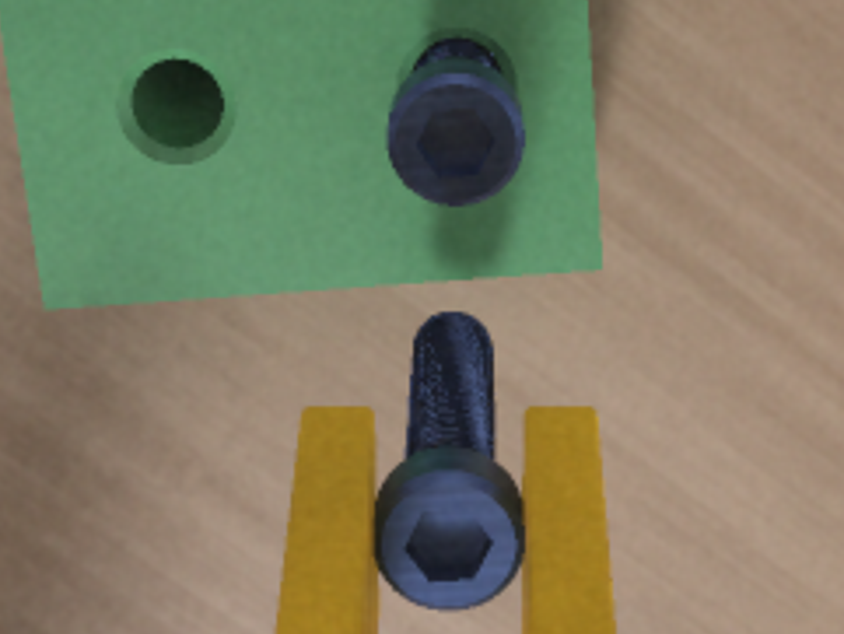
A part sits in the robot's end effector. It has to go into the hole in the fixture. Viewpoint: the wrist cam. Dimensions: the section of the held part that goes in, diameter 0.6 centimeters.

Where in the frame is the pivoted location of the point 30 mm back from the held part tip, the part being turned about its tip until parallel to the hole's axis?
(449, 526)

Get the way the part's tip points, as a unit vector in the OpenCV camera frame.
[0.00, -0.39, 0.92]

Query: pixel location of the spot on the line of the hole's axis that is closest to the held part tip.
(167, 130)

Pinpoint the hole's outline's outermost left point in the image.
(130, 99)

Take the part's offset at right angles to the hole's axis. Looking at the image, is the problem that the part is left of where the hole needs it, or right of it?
It's right of it.

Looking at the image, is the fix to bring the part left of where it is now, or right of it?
The fix is to bring it left.

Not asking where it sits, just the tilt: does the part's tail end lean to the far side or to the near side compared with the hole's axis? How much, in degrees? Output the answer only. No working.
near side, 2°

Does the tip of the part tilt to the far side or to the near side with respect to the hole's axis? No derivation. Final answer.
far side

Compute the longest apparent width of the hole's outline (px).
94 px

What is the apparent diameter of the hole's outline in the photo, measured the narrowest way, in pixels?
88 px

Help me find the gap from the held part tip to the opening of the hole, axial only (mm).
5.7 mm

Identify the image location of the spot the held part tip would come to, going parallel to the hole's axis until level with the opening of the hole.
(453, 319)

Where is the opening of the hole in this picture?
(176, 107)

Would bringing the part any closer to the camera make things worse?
No

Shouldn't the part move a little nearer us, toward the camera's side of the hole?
Yes

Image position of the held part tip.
(452, 347)

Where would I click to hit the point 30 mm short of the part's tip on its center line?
(449, 511)
